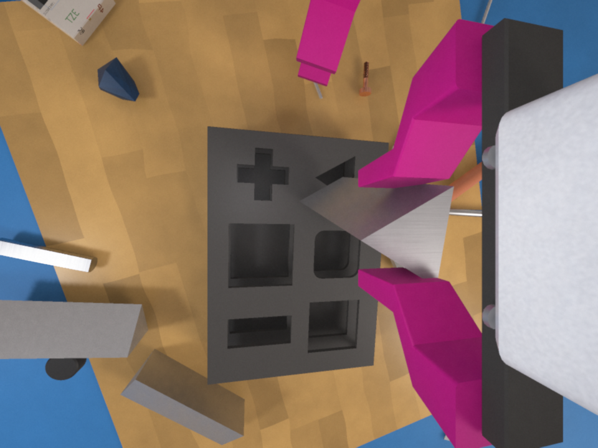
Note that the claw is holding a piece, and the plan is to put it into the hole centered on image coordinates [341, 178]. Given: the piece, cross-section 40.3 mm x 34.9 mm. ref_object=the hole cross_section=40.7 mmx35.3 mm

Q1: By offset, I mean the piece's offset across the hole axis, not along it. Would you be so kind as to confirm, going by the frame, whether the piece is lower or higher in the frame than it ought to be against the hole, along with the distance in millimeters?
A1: Lower, 17.9 mm

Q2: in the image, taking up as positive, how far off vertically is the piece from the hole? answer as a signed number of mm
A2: -17.9 mm

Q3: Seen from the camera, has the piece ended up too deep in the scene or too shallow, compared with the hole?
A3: Too shallow

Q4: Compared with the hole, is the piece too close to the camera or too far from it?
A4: Too close

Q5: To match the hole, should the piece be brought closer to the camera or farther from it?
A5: Farther

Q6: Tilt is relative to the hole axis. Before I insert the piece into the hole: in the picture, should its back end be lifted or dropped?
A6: Lifted
